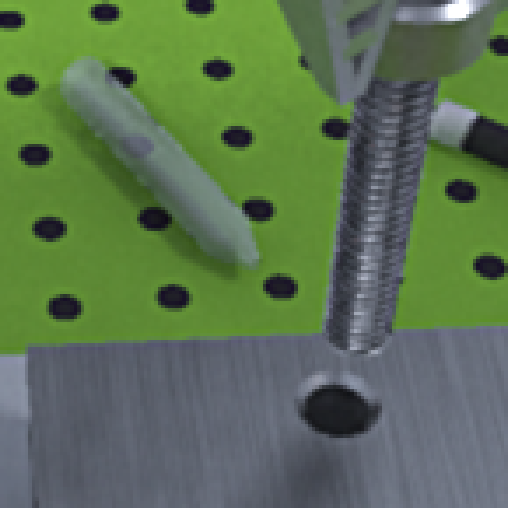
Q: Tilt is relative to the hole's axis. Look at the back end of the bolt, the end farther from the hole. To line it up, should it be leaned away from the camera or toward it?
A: Toward it
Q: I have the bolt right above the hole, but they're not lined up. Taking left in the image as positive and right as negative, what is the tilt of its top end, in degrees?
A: 4°
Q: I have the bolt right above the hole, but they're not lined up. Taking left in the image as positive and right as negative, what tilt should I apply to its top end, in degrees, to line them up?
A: -4°
